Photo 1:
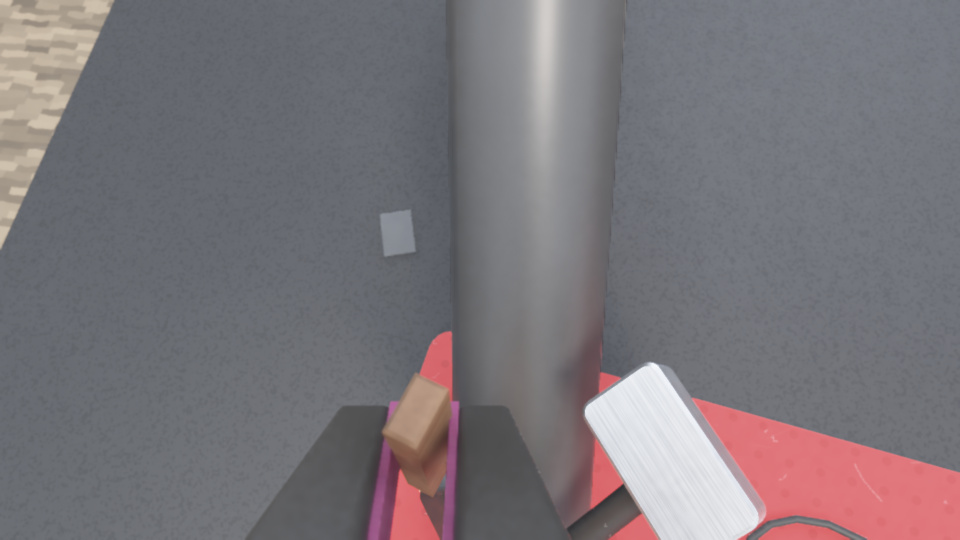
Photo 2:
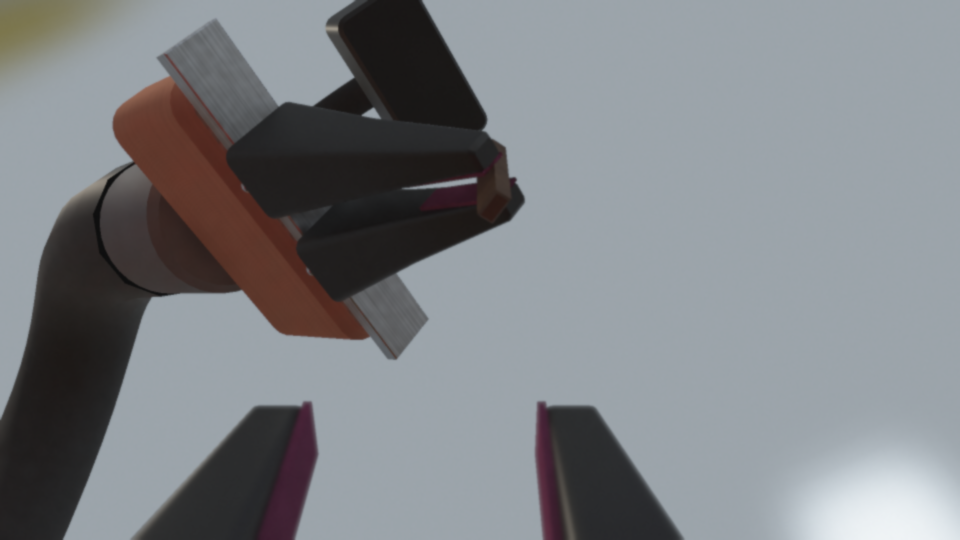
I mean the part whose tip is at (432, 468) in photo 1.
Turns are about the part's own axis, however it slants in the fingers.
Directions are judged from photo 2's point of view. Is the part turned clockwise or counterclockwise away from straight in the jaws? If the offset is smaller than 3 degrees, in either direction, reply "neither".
counterclockwise
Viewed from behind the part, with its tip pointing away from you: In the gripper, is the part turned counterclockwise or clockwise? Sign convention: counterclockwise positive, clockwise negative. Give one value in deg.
-27
